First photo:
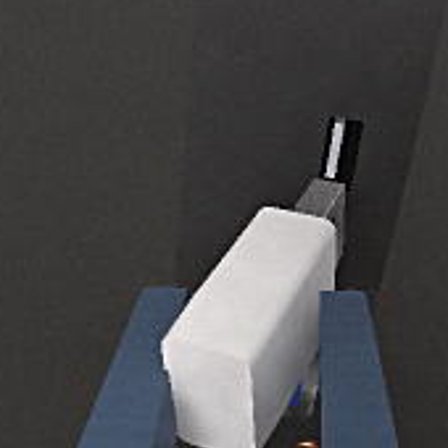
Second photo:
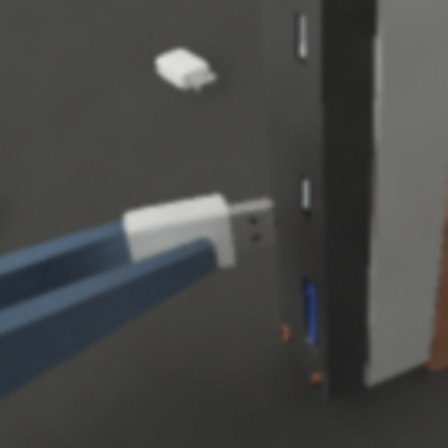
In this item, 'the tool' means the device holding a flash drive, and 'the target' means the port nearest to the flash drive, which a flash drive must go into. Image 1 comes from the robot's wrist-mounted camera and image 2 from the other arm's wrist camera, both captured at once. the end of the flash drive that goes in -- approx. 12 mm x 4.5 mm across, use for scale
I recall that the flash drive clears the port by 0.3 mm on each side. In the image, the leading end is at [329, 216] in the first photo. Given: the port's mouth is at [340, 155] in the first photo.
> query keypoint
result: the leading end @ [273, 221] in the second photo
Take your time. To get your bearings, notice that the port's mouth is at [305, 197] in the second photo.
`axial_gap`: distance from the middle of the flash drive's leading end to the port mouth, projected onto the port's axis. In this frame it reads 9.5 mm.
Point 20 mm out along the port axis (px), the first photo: [322, 236]
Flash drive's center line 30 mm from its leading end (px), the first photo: [240, 356]
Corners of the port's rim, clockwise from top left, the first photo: [329, 115], [364, 121], [350, 192], [317, 186]
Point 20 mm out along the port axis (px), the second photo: [235, 220]
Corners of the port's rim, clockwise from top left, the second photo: [300, 172], [309, 182], [310, 220], [302, 210]
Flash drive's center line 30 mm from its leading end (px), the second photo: [161, 243]
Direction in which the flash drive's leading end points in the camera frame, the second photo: [0.96, -0.19, 0.22]
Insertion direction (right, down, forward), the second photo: [0.88, -0.30, 0.37]
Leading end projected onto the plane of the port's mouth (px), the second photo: [306, 210]
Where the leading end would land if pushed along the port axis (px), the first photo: [336, 179]
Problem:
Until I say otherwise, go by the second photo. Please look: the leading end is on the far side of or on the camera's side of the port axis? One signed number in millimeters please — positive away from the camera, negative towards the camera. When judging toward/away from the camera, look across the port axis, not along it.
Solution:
2.7
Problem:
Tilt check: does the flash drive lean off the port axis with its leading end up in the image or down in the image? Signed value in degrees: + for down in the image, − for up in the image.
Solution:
8
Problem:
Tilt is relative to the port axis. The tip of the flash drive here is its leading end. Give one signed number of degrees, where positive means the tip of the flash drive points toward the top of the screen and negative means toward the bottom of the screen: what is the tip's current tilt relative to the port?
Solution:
-8
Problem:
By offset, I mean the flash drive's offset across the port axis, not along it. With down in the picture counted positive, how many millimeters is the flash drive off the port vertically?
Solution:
3.5 mm
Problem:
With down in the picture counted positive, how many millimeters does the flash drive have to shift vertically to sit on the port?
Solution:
-3.5 mm
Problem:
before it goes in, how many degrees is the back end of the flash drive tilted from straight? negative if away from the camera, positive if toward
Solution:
-9°
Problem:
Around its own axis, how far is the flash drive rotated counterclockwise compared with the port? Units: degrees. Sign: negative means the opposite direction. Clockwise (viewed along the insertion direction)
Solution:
8
